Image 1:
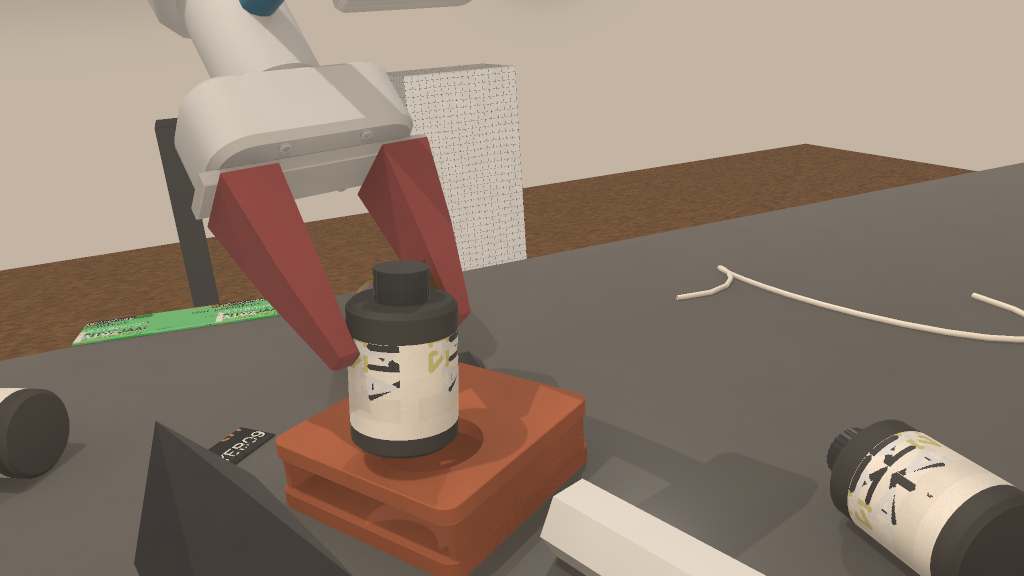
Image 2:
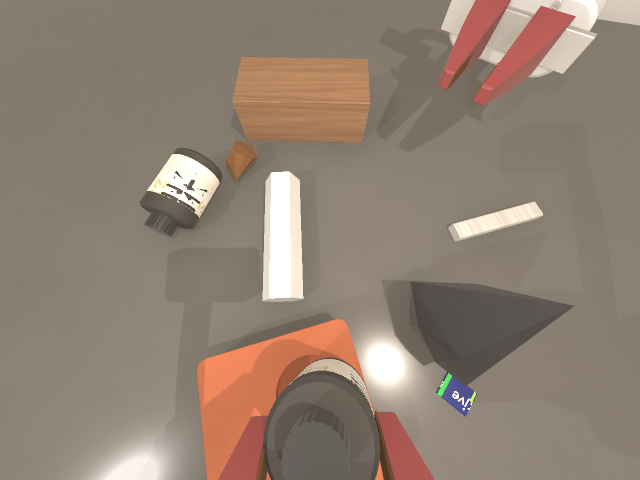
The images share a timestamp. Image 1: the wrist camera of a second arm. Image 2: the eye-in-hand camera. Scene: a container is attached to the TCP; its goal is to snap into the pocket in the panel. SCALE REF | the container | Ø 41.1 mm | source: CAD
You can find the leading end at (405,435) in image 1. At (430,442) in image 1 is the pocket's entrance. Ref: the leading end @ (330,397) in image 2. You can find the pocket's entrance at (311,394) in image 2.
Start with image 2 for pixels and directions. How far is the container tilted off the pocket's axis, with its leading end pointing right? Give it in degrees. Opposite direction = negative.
6
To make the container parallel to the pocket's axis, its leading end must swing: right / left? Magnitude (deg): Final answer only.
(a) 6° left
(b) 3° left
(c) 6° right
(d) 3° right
a
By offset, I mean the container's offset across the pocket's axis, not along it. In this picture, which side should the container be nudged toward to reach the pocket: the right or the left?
It should be nudged toward the left.
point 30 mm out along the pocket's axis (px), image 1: (422,374)
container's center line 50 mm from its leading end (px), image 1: (402,312)
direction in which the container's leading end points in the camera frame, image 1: [-0.02, 0.96, 0.27]
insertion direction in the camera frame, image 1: [0.07, 0.94, 0.34]
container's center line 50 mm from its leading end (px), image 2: (321,436)
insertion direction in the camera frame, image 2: [0.00, 0.34, 0.94]
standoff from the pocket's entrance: 8 mm
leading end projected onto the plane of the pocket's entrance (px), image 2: (330,394)
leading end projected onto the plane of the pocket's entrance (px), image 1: (407,452)
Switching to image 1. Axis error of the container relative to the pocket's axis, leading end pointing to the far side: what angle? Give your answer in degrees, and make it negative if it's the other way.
-3
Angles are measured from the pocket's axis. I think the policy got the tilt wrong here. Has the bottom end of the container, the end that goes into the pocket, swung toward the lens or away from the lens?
toward
